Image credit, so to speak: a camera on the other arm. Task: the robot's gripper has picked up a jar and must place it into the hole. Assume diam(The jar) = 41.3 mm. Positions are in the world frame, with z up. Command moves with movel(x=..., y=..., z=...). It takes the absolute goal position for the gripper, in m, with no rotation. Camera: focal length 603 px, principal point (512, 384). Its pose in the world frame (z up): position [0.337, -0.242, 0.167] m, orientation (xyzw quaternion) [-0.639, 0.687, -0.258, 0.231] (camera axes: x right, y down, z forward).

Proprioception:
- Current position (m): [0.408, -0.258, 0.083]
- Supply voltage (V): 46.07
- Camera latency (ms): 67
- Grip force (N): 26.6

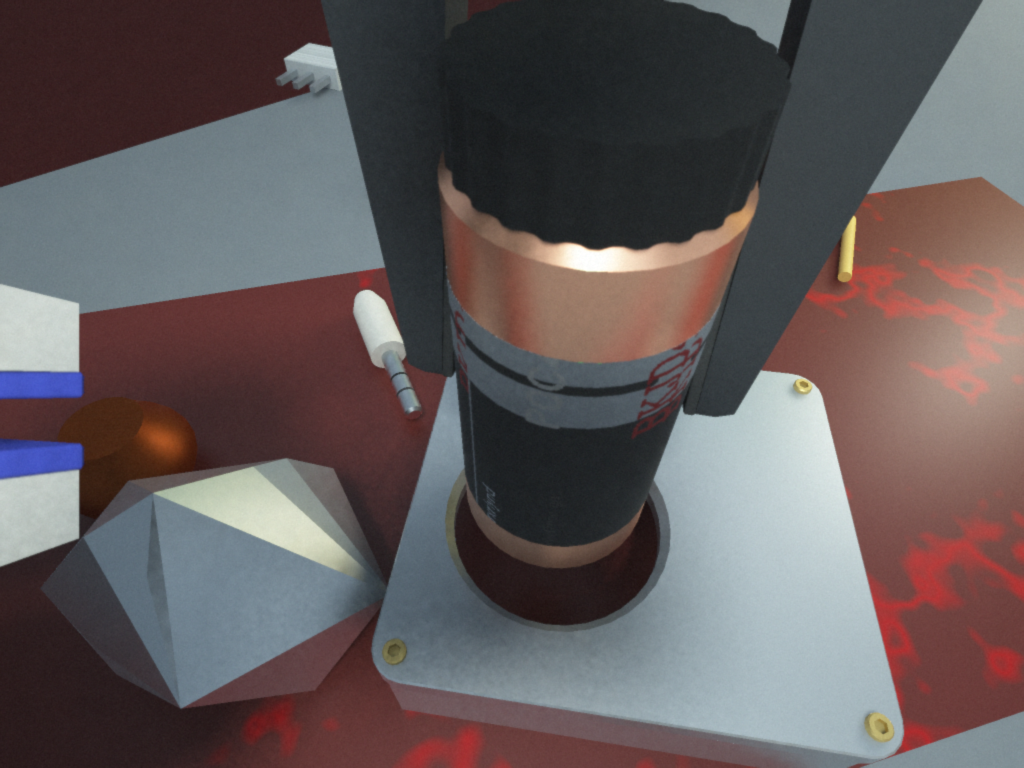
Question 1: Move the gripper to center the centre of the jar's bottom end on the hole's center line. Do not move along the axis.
movel(x=0.404, y=-0.259, z=0.083)
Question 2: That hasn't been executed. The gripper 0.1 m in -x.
movel(x=0.308, y=-0.258, z=0.083)
